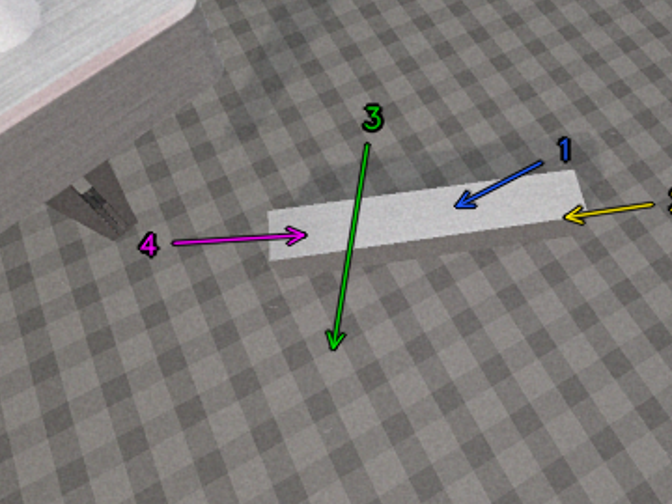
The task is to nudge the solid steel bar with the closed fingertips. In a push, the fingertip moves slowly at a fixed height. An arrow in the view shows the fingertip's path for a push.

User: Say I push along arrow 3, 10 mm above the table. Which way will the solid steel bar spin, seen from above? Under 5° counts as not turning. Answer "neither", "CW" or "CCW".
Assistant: CCW
